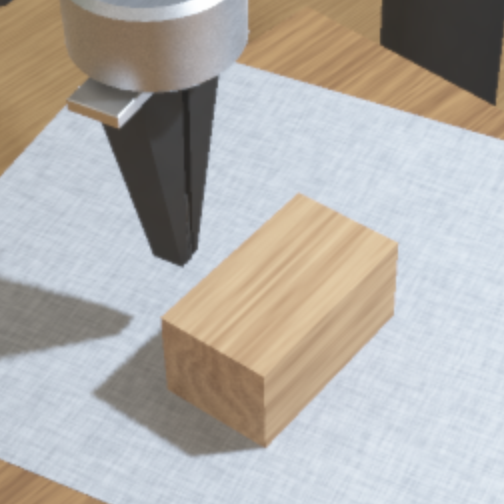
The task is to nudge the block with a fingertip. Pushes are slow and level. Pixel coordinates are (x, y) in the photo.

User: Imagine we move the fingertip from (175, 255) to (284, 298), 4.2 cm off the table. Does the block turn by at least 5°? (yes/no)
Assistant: yes
